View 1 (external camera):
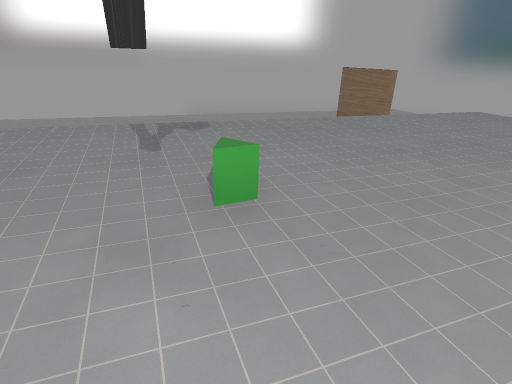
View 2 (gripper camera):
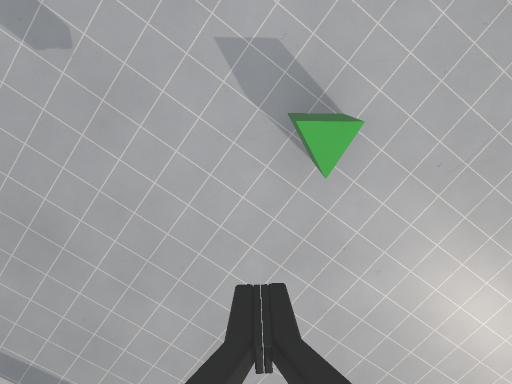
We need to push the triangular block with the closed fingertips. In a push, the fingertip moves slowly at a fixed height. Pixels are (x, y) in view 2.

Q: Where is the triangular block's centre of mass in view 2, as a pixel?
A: (320, 134)
